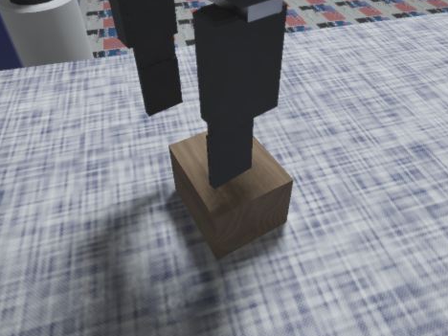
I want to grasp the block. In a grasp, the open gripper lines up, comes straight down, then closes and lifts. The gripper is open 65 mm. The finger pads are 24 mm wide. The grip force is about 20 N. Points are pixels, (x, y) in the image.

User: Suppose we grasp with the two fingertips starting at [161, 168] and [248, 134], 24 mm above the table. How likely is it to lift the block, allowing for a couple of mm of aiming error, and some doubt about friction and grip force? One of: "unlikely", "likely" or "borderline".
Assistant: likely
